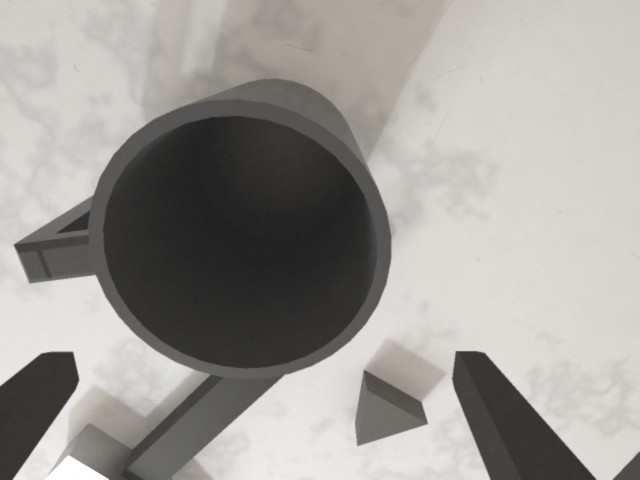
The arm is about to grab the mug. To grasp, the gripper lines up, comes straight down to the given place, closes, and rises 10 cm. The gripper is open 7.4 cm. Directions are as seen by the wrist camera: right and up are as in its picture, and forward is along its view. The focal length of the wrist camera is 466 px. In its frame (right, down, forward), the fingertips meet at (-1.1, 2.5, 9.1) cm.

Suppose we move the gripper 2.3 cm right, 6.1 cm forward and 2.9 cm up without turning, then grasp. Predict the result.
It's held firmly, and lifts cleanly.
